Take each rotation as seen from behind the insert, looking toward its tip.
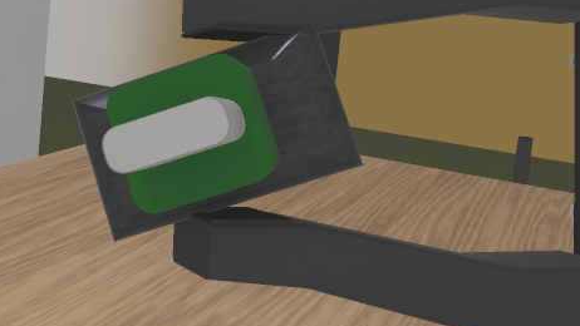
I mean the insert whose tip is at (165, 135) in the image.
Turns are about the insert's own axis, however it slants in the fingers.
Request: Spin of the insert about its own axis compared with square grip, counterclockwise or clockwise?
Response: clockwise

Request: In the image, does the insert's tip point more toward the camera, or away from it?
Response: toward
